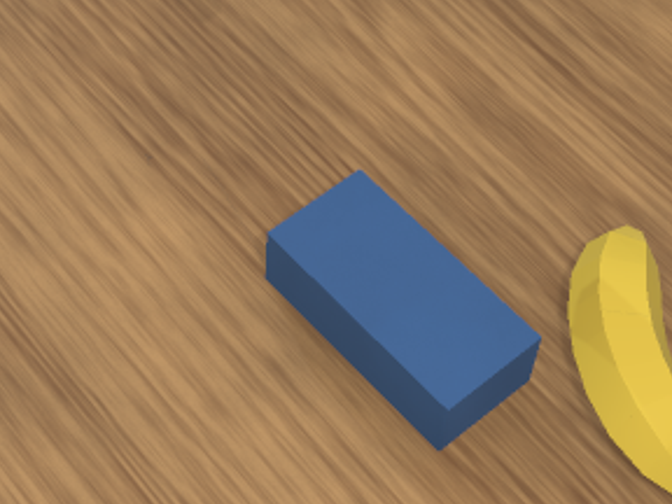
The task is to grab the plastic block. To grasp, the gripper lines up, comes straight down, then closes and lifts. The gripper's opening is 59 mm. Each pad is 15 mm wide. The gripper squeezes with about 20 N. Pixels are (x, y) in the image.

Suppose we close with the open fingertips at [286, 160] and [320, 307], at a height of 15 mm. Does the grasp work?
No.
